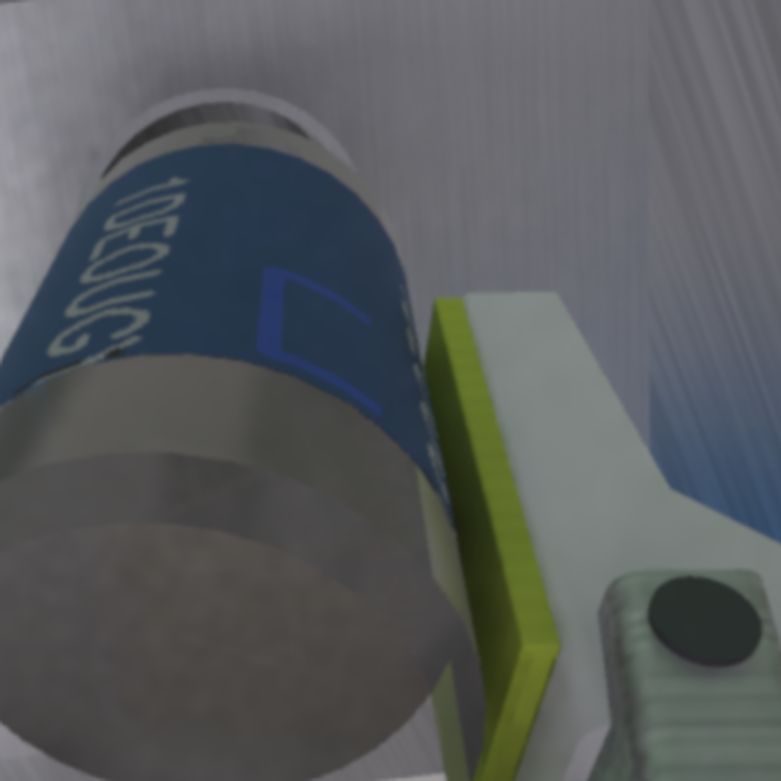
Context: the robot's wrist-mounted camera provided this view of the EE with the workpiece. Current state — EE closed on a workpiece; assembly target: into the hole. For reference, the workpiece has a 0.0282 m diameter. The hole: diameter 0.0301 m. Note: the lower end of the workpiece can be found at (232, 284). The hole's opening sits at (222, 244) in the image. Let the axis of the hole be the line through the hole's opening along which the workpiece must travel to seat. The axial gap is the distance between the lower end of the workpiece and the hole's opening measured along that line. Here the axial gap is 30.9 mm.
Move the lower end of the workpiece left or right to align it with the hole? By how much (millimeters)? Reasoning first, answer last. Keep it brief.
Leading end at (232, 284), hole at (222, 244)
Gap along the axis ≈ 30.9 mm
Pushed straight in, it lands at (212, 225)
Its miss has a component of 9.9 px left
Scale that way ≈ 9.12 px/mm
Offset = 9.9 / 9.12 = 1.1 mm
So: 1.1 mm right
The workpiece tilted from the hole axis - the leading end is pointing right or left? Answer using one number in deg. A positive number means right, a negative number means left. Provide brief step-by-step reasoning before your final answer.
Leading end at (232, 284)
50 mm back along its center line: (173, 674)
If it were straight, that would be at (311, 518)
The difference has a component of 132.4 px left
At about 21.74 px/mm, that's 132.4 / 21.74 = 6.1 mm
Its tail end leans asin(6.1 / 50) = 7° that way, so its leading end points right
So: 7
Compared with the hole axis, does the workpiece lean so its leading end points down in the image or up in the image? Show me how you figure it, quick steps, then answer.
Leading end at (232, 284)
50 mm back along its center line: (173, 674)
If it were straight, that would be at (311, 518)
The difference has a component of 166.1 px down in the image
At about 19.51 px/mm, that's 166.1 / 19.51 = 8.5 mm
Its tail end leans asin(8.5 / 50) = 10° that way, so its leading end points up in the image
So: up
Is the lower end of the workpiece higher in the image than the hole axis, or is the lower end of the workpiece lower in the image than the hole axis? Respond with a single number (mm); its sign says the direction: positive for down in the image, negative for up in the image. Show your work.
Leading end at (232, 284), hole at (222, 244)
Gap along the axis ≈ 30.9 mm
Pushed straight in, it lands at (212, 225)
Its miss has a component of 19.6 px up in the image
Scale that way ≈ 9.17 px/mm
Offset = 19.6 / 9.17 = 2.1 mm
So: -2.1
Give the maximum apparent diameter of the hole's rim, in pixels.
276
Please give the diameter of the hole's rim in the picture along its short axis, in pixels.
269
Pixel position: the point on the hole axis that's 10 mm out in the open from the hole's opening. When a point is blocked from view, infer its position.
(228, 262)
